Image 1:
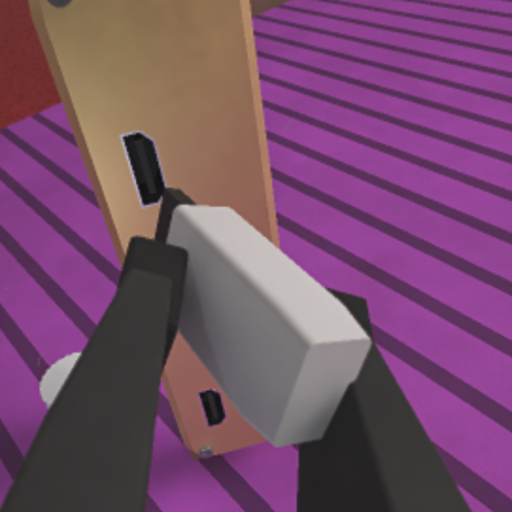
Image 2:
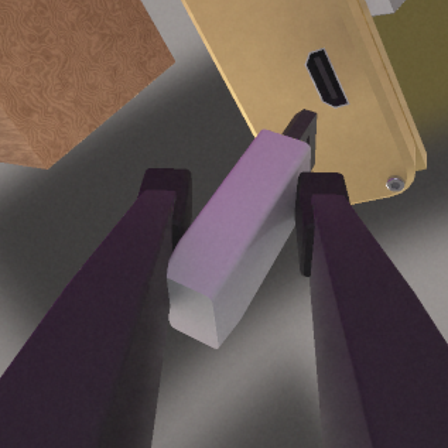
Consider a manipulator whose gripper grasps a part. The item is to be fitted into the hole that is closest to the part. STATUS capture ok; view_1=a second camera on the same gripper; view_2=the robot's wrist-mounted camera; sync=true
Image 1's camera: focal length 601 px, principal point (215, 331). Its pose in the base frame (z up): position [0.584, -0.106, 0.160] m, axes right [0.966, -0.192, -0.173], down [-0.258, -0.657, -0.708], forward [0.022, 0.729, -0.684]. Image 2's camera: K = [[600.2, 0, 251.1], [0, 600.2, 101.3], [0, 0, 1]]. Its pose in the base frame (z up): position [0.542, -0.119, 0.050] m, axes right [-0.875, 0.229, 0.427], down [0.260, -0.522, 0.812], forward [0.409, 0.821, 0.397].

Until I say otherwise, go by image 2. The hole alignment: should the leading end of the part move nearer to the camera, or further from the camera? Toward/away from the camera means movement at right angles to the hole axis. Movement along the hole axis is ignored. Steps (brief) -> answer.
Image 2: leading end at (305, 135), hole at (325, 80)
Image 1: leading end at (167, 229), hole at (146, 169)
Let g be the gap along the axis, d the offset away from image 2's camera, and s the offset to the right in image 2
s ≈ -1.0 mm
In image 2 it looks 11.5 mm out along the axis: 0.51 g + 0.86 d + 0.01 s = 11.5
In image 1 it looks 9.8 mm out along the axis: 0.45 g - 0.75 d - 0.48 s = 9.8
Solving: g = 21.6 mm, d = 0.6 mm
Answer: nearer
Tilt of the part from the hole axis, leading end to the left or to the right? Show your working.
Leading end at (305, 135)
30 mm back along its center line: (231, 249)
If it were straight, that would be at (276, 245)
The difference has a component of 42.8 px to the left
At about 6.28 px/mm, that's 42.8 / 6.28 = 6.8 mm
Its tail end leans asin(6.8 / 30) = 13° that way, so its leading end points to the right
Answer: right
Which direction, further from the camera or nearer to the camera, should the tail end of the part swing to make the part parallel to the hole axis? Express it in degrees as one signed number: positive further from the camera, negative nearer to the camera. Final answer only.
-10
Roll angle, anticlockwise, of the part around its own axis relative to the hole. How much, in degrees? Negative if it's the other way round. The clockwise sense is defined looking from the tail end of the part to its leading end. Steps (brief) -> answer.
Across its leading end, its midline runs from (295, 132) to (316, 139)
Matched to the hole, that would run from (296, 136) to (315, 134)
So it's rolled about 27° clockwise
Answer: -27
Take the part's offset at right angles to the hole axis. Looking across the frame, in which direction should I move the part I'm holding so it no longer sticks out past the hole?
To the right.
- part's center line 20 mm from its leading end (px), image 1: (225, 291)
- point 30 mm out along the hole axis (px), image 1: (167, 260)
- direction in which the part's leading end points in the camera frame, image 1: [-0.46, -0.55, 0.70]
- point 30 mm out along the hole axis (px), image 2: (304, 160)
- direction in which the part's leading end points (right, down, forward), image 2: [0.46, -0.58, 0.67]
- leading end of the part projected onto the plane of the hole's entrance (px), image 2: (320, 81)
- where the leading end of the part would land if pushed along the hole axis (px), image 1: (152, 167)
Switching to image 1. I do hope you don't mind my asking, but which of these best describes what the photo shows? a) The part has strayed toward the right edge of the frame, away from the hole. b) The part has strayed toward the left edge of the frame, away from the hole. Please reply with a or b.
a
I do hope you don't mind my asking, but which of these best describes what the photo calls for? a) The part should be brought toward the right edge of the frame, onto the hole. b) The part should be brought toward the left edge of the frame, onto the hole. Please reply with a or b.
b
